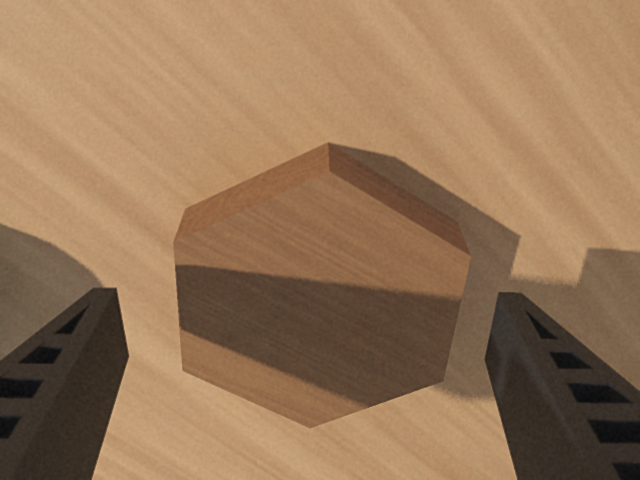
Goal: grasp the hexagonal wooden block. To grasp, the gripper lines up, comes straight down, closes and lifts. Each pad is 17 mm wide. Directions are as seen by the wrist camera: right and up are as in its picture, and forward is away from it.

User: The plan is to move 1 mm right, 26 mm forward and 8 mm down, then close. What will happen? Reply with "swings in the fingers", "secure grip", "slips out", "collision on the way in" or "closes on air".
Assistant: secure grip

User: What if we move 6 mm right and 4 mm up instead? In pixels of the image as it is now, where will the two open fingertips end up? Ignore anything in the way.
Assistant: (155, 299) and (522, 303)

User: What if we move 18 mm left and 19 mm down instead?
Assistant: (26, 423) and (395, 426)

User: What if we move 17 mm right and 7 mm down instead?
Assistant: (214, 362) and (581, 365)
